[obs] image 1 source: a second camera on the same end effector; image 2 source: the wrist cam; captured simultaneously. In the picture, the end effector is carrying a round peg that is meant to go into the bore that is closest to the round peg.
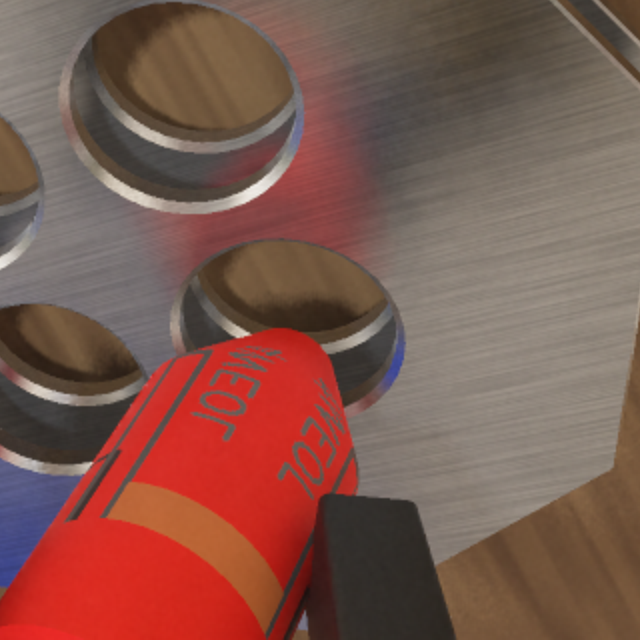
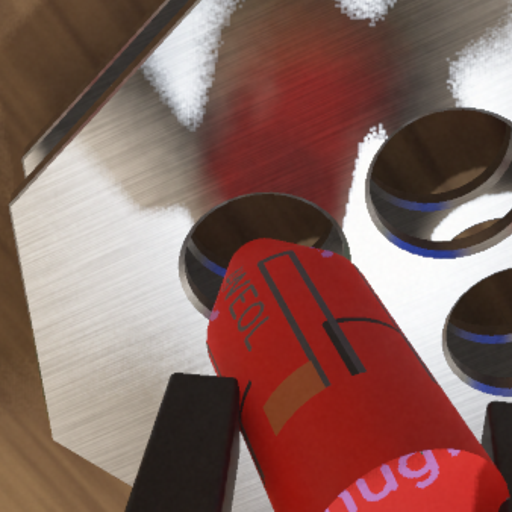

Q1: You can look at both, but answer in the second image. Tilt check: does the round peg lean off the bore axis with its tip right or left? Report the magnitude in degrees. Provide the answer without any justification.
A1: Left, 15 degrees

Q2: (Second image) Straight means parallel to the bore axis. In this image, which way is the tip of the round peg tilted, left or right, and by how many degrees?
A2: Left, 15 degrees

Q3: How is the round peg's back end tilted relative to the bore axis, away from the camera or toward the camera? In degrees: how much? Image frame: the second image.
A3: 0 degrees

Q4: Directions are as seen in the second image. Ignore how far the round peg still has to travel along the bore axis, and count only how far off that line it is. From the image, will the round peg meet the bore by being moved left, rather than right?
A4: No

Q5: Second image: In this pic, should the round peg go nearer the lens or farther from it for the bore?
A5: Farther

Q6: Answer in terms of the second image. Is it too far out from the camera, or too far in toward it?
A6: Too far in toward the camera, 2.0 mm.
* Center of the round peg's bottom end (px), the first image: (291, 364)
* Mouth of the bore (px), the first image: (285, 336)
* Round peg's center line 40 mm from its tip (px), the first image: (157, 603)
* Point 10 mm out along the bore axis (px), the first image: (278, 389)
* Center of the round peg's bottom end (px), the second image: (259, 266)
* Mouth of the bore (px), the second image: (265, 265)
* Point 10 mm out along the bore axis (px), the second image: (268, 304)
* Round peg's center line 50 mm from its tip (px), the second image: (385, 495)
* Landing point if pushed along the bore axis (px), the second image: (258, 256)
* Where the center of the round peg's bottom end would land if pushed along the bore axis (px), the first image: (292, 350)
